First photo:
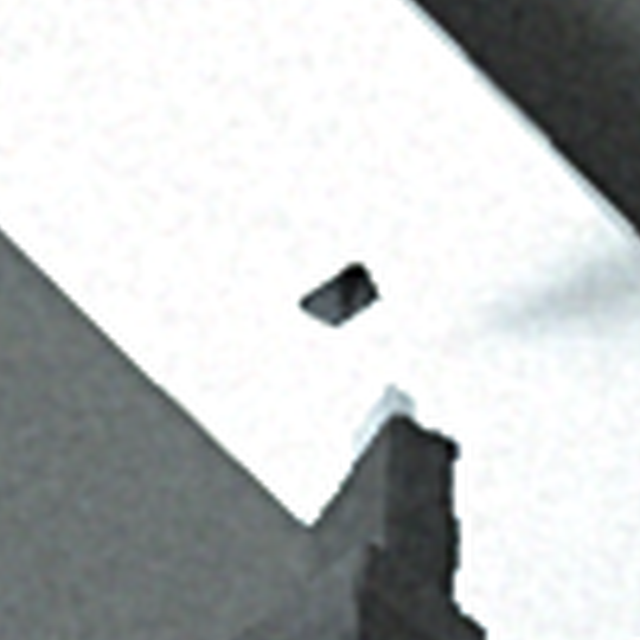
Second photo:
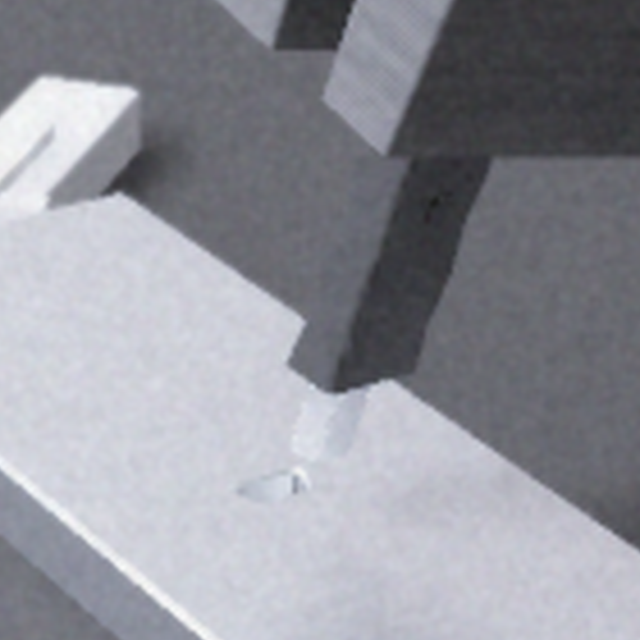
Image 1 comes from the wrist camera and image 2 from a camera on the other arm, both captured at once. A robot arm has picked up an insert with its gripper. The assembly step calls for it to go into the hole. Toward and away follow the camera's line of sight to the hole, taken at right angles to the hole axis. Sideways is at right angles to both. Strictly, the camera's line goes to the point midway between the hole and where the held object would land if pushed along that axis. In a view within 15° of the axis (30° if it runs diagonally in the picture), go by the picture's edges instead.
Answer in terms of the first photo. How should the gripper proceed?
Swing the insert's back end 14° left and 8° to the far side, pivoting on its tip. Roll it 15° clockwise, as seen from its back end. Move the insert 4.8 mm left and 1.7 mm to the near side. Then push it straight in.
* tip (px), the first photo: (385, 414)
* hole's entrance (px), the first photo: (342, 299)
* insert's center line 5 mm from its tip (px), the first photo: (383, 471)
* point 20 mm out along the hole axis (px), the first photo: (214, 531)
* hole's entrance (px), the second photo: (273, 486)
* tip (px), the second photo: (321, 450)
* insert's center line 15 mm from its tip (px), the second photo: (393, 249)
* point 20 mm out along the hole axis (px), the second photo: (280, 208)
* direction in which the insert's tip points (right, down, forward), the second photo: [-0.29, 0.81, 0.51]
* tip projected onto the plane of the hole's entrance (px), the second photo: (319, 517)
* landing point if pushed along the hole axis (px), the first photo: (410, 360)
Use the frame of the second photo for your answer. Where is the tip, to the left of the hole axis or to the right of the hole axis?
right
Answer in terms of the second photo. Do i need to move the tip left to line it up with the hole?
yes
